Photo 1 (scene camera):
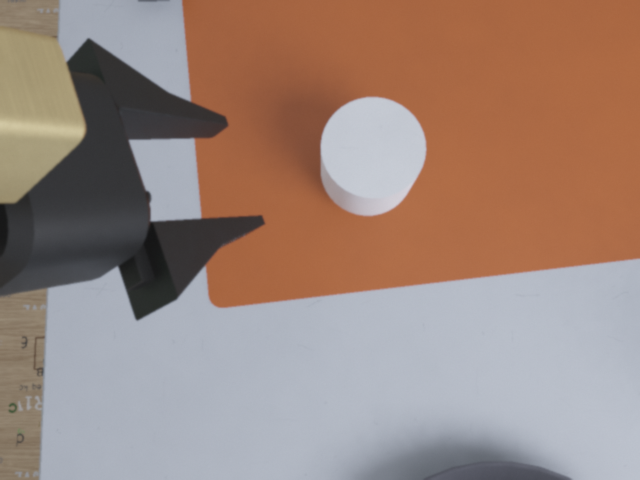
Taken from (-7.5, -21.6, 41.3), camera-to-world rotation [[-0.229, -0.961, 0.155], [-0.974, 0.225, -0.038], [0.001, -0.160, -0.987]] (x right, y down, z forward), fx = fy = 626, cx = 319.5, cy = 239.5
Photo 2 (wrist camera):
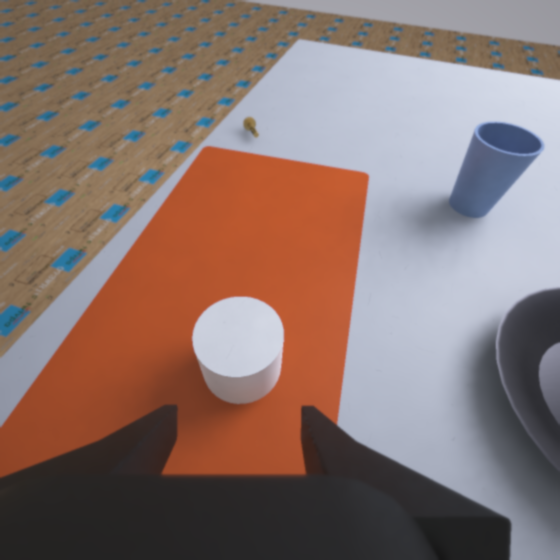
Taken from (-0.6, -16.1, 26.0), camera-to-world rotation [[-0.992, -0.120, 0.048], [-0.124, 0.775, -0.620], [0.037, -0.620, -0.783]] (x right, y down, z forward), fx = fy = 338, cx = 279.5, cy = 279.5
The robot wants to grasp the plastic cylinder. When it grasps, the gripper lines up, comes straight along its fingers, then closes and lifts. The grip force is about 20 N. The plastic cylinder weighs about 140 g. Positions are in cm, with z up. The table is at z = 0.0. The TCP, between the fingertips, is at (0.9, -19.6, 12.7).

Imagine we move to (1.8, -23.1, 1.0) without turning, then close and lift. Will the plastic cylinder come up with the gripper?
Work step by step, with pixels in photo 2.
Open fingertips: (214, 417) and (279, 417)
Their height above the table: 1.0 cm
Way in: clear.
Between the pads: nothing. They close 1.0 cm to the side of it.
Answer: No.
